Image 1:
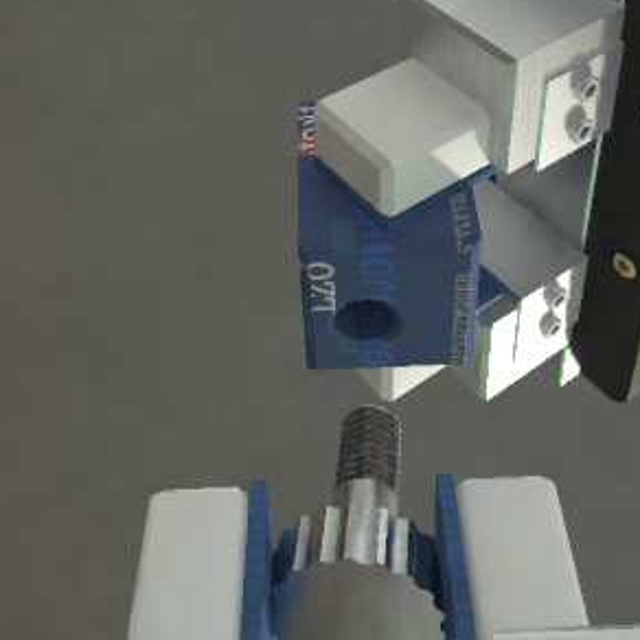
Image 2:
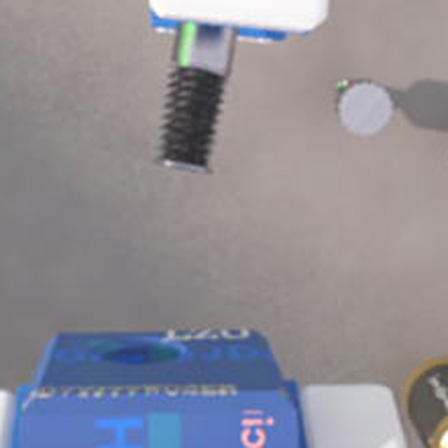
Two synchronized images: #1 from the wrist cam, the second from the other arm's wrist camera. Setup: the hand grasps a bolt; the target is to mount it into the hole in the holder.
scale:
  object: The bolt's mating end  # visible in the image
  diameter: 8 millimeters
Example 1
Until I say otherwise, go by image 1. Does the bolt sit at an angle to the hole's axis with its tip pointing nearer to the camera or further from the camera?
Further

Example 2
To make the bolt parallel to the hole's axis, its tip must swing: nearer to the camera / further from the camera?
Nearer

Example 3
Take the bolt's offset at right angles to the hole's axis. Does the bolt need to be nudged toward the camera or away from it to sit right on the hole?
Away from it

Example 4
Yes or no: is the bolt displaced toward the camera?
Yes

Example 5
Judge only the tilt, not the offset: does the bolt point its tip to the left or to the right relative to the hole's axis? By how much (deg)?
6 deg right

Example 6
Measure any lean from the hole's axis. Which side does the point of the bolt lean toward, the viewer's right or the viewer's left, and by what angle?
The viewer's right, 6°
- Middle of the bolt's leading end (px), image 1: (372, 426)
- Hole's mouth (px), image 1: (365, 324)
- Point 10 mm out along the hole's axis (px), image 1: (369, 380)
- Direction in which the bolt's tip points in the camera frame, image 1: [0.10, -0.41, 0.91]
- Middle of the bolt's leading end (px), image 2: (182, 169)
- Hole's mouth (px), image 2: (138, 349)
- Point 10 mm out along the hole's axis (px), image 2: (137, 263)
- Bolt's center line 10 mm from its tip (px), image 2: (196, 89)
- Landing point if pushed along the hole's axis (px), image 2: (185, 348)
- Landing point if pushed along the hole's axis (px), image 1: (364, 300)

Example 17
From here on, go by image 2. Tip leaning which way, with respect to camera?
Toward the camera.

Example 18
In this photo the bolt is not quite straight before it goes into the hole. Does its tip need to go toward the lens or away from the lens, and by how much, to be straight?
Away from the lens, 7°
